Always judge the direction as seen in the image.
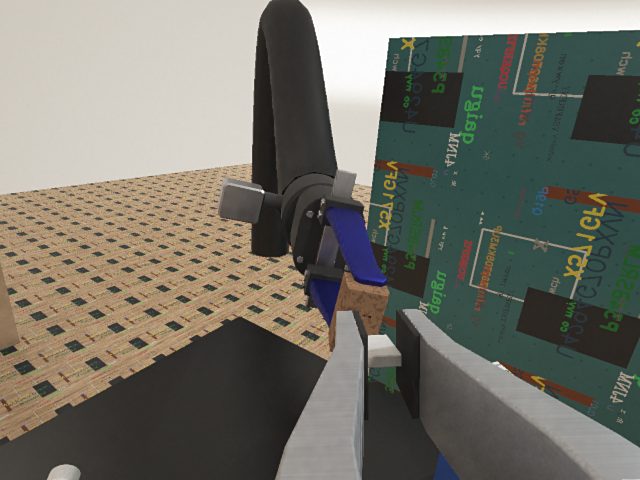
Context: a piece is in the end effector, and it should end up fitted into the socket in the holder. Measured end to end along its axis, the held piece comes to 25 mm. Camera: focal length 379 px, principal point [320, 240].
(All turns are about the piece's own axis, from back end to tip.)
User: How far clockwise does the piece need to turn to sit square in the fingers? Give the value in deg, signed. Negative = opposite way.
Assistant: 0
